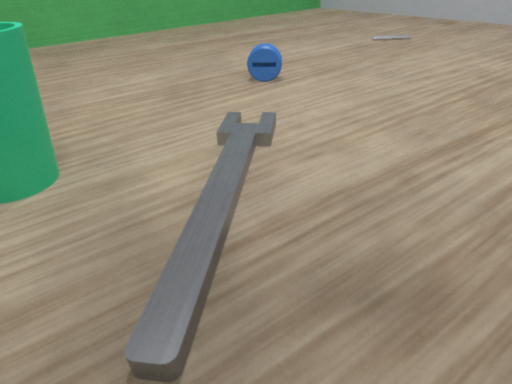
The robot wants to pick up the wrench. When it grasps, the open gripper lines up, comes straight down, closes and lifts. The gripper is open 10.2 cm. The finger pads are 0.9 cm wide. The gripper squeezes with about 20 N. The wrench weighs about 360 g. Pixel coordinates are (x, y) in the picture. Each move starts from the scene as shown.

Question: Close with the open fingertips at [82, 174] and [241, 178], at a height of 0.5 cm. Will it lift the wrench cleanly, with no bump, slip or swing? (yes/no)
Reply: no

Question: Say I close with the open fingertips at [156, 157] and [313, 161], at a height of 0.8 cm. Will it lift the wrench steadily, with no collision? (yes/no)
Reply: yes

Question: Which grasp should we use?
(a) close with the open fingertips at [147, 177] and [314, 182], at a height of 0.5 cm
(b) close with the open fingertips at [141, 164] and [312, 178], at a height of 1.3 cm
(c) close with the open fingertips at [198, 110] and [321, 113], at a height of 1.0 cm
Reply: (a)
